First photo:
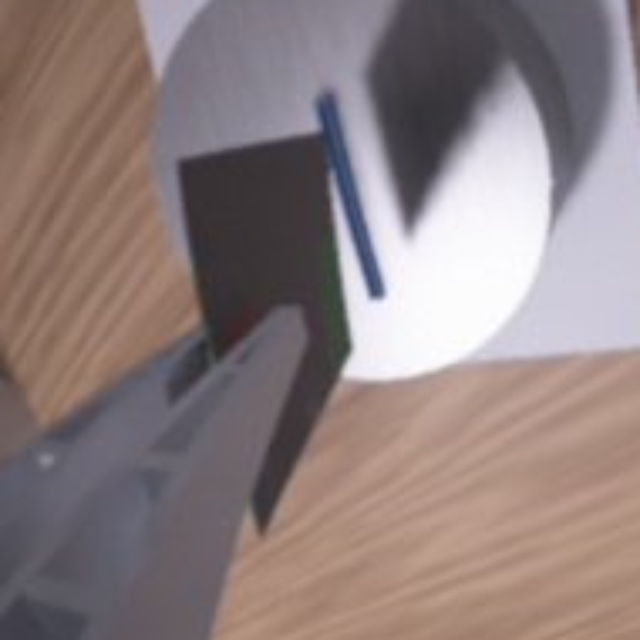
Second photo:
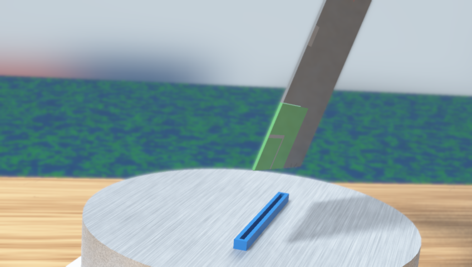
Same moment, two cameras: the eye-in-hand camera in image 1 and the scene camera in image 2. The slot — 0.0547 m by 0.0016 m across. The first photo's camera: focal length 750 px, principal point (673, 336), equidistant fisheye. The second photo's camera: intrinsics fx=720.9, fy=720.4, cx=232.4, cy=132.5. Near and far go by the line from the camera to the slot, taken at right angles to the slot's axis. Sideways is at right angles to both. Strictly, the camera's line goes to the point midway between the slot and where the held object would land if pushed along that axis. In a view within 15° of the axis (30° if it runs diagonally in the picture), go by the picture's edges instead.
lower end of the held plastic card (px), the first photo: (336, 242)
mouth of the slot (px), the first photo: (347, 204)
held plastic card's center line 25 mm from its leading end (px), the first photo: (312, 264)
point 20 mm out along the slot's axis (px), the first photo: (314, 233)
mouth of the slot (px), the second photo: (264, 214)
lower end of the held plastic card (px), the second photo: (278, 168)
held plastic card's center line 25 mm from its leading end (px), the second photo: (306, 101)
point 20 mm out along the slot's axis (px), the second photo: (269, 160)
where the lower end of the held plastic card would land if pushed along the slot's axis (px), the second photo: (273, 219)
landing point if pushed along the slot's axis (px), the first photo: (365, 214)

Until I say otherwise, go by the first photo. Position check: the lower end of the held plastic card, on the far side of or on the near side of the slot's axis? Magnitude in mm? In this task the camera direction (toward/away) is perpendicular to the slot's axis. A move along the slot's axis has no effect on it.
near side, 2.1 mm

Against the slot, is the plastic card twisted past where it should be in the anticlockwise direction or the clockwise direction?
clockwise

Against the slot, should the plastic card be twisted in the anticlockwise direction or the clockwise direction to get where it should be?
anticlockwise

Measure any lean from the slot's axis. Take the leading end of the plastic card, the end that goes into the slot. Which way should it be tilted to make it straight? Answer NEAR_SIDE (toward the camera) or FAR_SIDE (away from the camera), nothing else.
NEAR_SIDE

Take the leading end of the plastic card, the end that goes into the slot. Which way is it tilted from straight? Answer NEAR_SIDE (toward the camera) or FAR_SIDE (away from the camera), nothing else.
FAR_SIDE
